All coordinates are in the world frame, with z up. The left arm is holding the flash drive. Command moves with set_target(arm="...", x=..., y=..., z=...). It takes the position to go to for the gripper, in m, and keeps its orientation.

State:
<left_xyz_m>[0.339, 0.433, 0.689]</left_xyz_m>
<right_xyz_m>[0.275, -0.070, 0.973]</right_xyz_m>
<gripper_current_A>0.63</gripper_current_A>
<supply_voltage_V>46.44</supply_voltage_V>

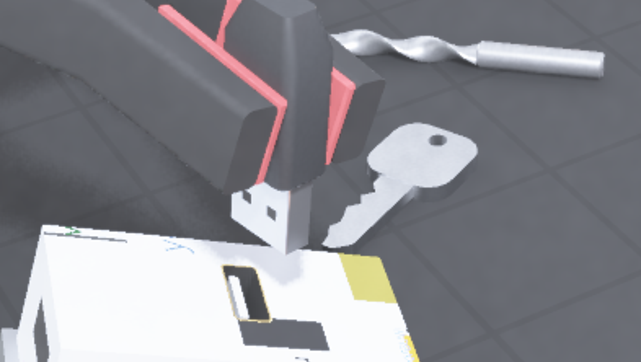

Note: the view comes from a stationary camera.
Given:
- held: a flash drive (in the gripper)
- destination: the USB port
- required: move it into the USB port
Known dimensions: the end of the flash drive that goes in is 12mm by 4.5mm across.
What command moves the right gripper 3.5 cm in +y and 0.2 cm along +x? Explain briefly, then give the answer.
Now at [0.275, -0.070, 0.973]
Move by [0.002, 0.035, 0.000]
x: 0.275 + 0.002 = 0.277
y: -0.070 + 0.035 = -0.035
z: 0.973 + 0.000 = 0.973
=> set_target(arm="right", x=0.277, y=-0.035, z=0.973)
